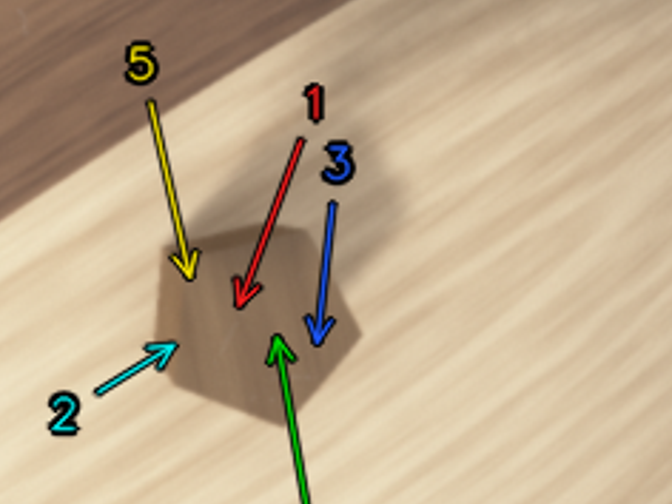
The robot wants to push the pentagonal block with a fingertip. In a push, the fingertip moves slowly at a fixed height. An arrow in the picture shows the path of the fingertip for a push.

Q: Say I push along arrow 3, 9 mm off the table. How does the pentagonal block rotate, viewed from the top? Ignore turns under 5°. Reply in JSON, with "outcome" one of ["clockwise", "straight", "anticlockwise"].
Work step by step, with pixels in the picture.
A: The push goes from (332, 204) to (317, 341).
In the picture, it goes mostly down.
The center of mass is at (245, 316). Projected to the push's height, it's at (237, 310).
The push's line passes right of the center of mass.
Pushing down, right of the center of mass, turns it clockwise.
Answer: {"outcome": "clockwise"}
